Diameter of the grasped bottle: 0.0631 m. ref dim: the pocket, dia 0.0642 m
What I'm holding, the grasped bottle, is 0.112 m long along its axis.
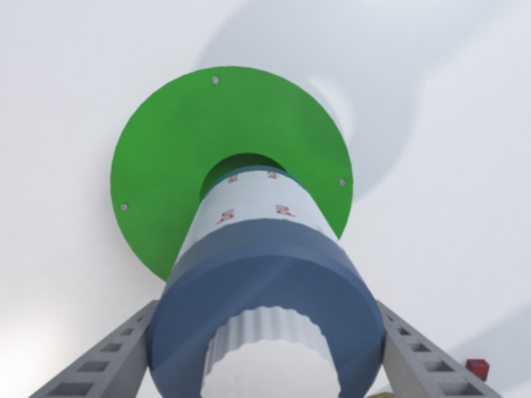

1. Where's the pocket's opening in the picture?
(248, 201)
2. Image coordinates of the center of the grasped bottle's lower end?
(257, 222)
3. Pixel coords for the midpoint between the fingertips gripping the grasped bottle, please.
(265, 309)
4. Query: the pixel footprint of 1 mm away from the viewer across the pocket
1.5
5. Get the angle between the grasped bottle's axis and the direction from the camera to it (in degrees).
21°
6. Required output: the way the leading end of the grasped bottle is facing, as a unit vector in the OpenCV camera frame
[-0.05, -0.29, 0.96]
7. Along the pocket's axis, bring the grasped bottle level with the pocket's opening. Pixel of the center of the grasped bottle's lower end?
(255, 200)
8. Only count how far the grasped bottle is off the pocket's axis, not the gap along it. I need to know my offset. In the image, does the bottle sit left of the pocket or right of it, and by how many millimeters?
Right of it, 4.9 mm
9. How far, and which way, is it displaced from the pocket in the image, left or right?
4.9 mm right
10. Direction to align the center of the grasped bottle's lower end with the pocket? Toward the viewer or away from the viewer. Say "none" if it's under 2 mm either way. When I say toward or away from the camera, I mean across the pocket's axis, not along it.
none
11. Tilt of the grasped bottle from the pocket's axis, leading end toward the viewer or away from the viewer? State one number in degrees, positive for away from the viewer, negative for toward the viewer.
-2
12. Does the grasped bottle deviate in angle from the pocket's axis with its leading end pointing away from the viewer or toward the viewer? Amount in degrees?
toward, 2°
